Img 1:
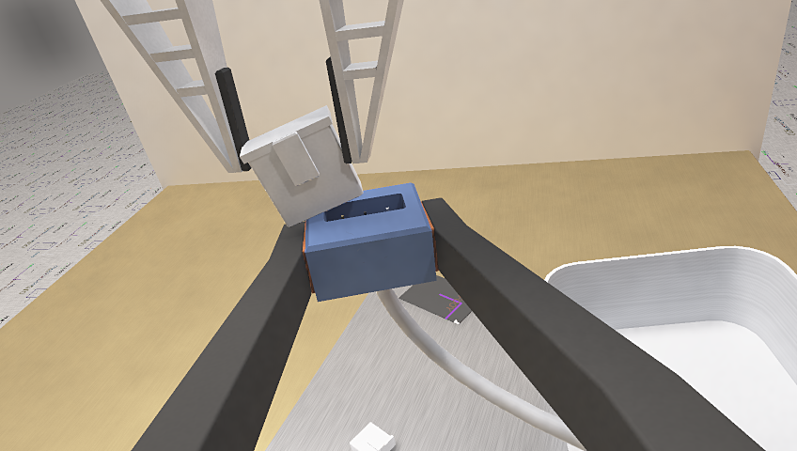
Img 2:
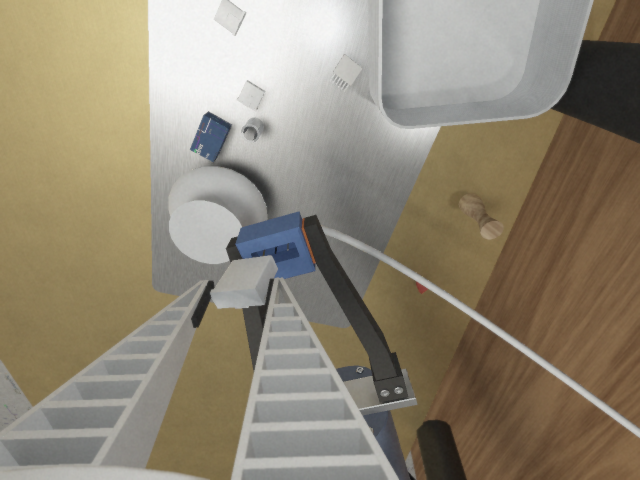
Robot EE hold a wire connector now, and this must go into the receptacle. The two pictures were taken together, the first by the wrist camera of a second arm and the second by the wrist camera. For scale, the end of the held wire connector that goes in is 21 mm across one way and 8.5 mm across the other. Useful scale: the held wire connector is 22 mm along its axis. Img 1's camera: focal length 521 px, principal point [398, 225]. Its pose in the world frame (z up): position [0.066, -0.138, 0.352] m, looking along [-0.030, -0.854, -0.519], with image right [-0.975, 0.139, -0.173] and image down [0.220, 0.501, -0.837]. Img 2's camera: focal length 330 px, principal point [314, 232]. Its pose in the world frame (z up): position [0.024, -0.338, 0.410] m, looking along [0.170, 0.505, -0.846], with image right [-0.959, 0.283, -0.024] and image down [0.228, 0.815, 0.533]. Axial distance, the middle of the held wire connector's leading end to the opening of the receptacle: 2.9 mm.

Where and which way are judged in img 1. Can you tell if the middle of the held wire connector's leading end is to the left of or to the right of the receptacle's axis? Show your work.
Leading end at [325, 204], receptacle at [364, 207]
Gap along the axis ≈ 2.9 mm
Pushed straight in, it lands at [327, 214]
Its miss has a component of 37.6 px to the left
Scale that way ≈ 3.86 px/mm
Offset = 37.6 / 3.86 = 9.7 mm
Final answer: left

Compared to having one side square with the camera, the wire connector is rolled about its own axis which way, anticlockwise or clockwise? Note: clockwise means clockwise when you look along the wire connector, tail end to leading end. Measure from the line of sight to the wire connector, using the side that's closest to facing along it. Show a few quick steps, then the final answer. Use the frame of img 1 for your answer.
Across its leading end, its midline runs from [288, 220] to [362, 187]
Square to the camera, that would run from [288, 224] to [361, 185]
So it's rolled about 10° clockwise
Final answer: clockwise

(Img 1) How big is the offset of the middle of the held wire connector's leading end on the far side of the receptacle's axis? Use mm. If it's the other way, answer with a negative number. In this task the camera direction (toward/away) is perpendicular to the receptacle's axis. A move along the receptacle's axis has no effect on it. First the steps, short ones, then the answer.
Img 1: leading end at [325, 204], receptacle at [364, 207]
Img 2: leading end at [255, 264], receptacle at [275, 255]
Let g be the gap along the axis, d the offset away from img 1's camera, and s the offset to the right in img 1
s ≈ -9.7 mm
In img 1 it looks 2.3 mm out along the axis: 0.88 g + 0.48 d + 0.02 s = 2.3
In img 2 it looks 5.4 mm out along the axis: 0.58 g - 0.72 d - 0.38 s = 5.4
Solving: g = 2.9 mm, d = -0.1 mm
Final answer: -0.1

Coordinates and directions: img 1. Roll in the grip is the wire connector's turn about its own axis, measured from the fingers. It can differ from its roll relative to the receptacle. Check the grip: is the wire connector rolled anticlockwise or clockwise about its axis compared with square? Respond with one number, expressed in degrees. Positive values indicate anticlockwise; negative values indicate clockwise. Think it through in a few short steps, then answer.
Across its leading end, its midline runs from [288, 220] to [362, 187]
Square in the fingers, that would run from [289, 214] to [362, 193]
So it's rolled about 17° anticlockwise
Final answer: 17

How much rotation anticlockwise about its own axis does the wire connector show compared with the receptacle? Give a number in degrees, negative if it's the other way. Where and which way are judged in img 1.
2

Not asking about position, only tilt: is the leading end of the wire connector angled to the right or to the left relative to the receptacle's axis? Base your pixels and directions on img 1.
right

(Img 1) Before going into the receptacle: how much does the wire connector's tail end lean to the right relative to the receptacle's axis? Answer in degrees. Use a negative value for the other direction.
-15
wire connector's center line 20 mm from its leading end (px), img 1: [288, 136]
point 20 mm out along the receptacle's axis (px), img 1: [351, 135]
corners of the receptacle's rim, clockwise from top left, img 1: [323, 205], [401, 192], [406, 208], [324, 222]
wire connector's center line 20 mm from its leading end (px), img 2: [237, 295]
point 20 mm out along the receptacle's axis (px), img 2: [272, 283]
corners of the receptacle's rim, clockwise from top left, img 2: [250, 253], [294, 241], [300, 256], [257, 267]
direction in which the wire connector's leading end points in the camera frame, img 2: [0.22, -0.56, 0.80]
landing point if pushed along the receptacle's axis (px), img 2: [255, 261]

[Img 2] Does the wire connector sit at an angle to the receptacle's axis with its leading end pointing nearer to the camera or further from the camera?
nearer

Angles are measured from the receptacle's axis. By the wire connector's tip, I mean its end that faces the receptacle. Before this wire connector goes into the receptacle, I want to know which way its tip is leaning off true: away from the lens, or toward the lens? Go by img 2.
Toward the lens
